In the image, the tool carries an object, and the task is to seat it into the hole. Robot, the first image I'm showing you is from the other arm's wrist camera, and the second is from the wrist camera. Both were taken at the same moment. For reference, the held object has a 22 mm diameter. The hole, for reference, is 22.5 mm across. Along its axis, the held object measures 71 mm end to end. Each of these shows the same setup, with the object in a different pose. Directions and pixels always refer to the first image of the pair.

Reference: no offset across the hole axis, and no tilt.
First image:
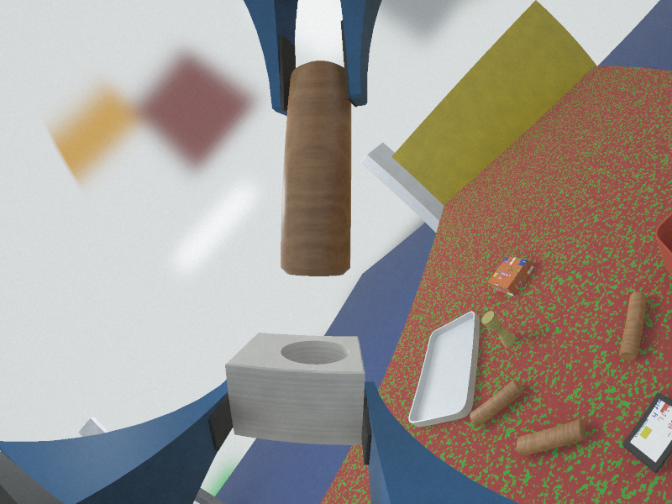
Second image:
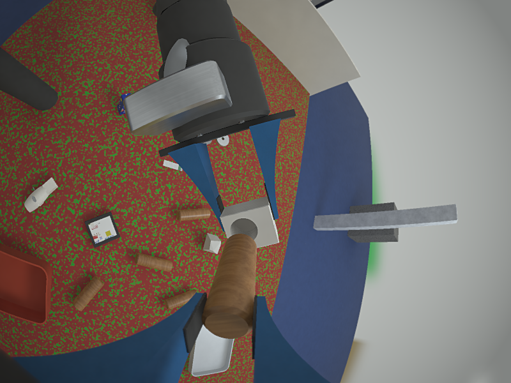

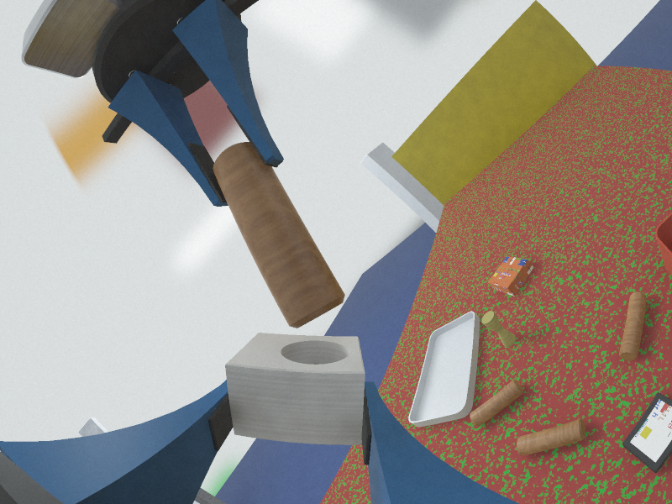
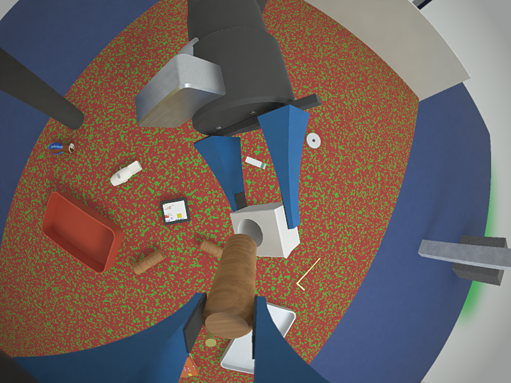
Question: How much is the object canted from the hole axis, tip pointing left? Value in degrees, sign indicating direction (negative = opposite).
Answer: -30
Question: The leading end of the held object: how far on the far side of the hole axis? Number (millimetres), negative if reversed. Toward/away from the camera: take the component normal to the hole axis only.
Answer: 5.5
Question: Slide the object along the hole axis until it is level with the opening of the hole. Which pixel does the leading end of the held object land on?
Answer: (320, 345)
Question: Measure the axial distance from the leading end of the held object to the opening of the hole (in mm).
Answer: 10.9 mm

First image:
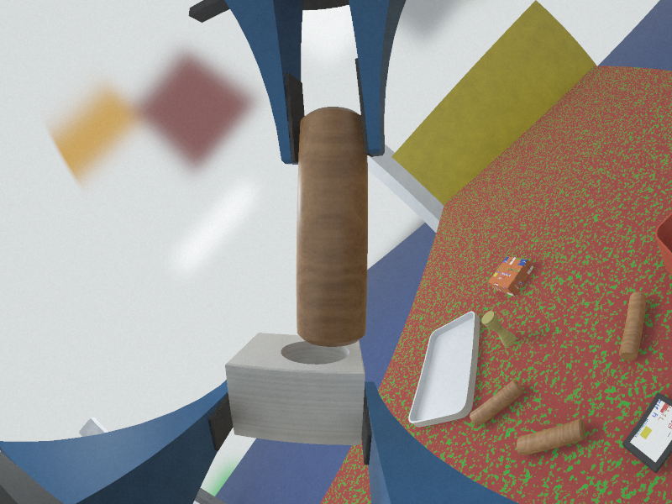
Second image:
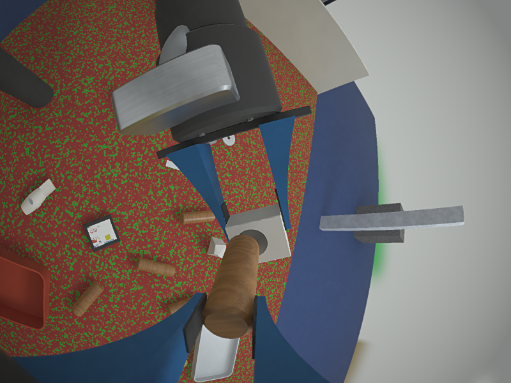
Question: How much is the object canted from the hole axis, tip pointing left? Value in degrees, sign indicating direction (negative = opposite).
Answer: 0
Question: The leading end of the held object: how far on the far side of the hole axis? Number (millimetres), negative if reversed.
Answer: -1.4
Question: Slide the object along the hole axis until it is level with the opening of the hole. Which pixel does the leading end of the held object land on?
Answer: (331, 352)
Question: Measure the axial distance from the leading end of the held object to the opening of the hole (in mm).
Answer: 5.4 mm

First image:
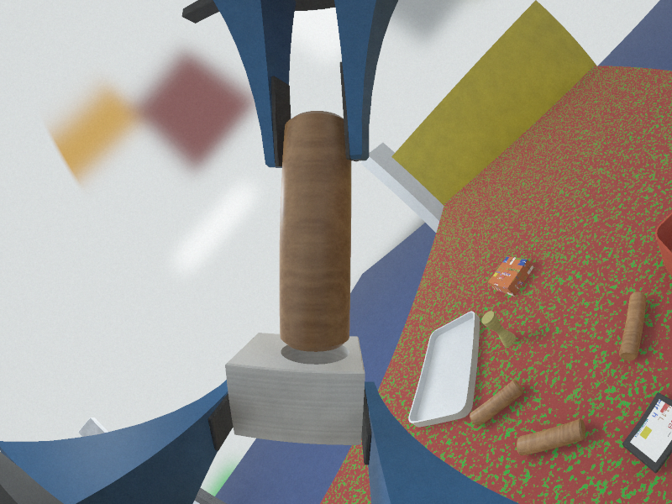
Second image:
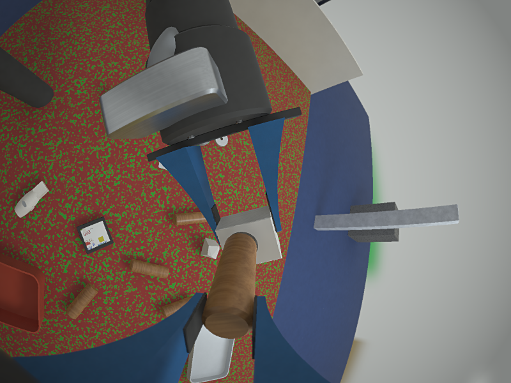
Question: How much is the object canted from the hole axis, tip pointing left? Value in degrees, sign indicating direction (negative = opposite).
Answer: 0
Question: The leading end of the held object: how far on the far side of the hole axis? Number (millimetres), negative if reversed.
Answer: -2.1
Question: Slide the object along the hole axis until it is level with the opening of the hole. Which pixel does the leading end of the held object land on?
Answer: (314, 353)
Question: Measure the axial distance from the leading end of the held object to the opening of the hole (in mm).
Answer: 3.9 mm

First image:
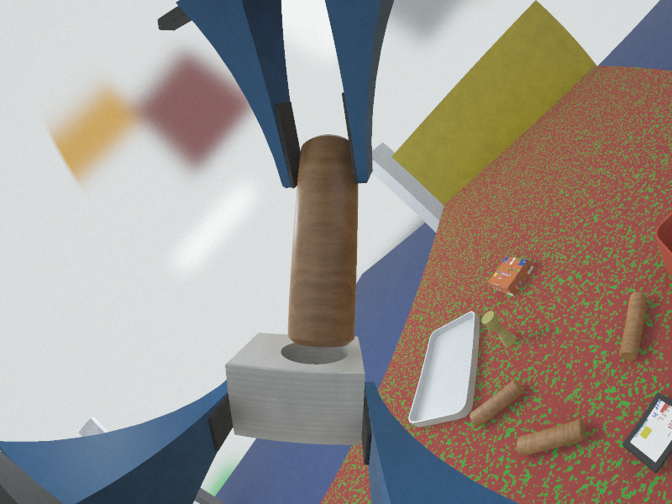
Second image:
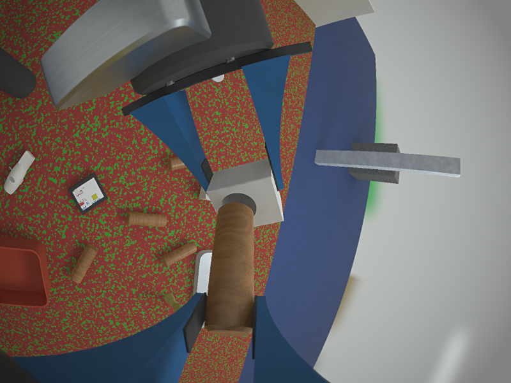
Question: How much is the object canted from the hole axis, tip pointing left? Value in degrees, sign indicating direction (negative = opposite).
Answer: 2
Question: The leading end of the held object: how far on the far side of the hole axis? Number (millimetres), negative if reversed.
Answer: 0.8
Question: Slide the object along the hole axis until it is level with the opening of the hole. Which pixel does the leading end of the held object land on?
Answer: (320, 350)
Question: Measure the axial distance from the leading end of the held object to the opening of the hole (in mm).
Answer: 2.6 mm
